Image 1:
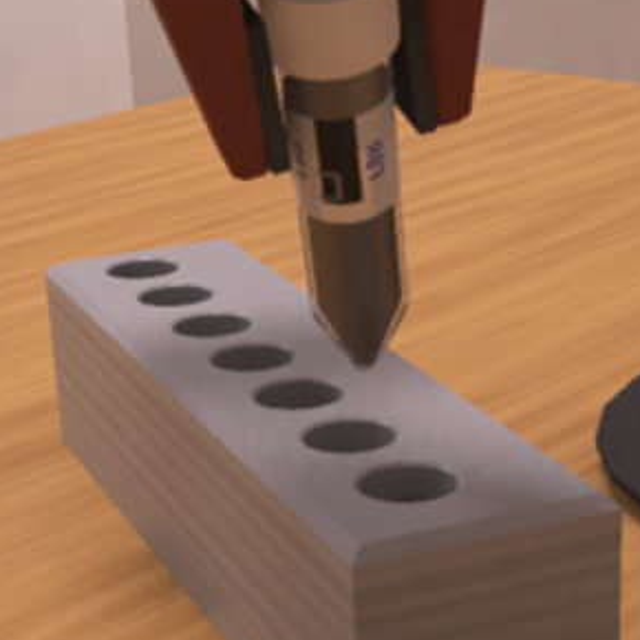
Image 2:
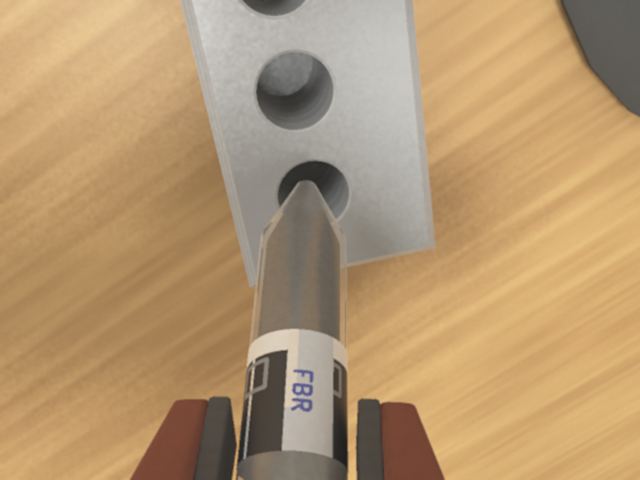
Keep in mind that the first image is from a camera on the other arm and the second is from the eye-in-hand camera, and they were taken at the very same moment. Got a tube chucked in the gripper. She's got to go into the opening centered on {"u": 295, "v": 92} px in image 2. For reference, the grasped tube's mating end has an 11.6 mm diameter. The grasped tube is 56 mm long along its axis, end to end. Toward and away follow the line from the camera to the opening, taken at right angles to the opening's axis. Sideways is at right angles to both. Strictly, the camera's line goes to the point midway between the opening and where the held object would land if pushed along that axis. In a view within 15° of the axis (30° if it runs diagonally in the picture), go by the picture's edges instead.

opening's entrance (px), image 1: [349, 434]
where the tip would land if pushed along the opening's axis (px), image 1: [370, 464]
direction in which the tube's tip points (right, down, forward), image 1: [0.09, 0.65, 0.75]
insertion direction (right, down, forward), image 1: [0.04, 0.92, 0.38]
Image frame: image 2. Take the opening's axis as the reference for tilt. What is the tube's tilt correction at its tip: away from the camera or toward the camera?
The tip needs 21° away from the camera.
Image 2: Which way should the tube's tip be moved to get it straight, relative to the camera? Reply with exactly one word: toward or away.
away
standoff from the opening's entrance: 13.1 mm
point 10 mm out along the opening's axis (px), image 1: [346, 360]
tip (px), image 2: [306, 187]
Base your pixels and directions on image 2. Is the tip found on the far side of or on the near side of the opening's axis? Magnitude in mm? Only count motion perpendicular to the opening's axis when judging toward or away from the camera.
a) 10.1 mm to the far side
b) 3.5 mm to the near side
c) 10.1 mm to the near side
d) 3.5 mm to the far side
a
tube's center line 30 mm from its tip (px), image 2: [297, 373]
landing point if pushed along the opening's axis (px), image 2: [295, 159]
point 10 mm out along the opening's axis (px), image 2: [303, 108]
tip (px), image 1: [366, 363]
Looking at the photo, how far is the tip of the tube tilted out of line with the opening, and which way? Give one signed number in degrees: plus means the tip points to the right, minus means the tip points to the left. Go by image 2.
17°
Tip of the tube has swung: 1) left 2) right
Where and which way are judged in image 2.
2
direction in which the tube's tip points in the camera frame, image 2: [0.02, -0.77, 0.64]
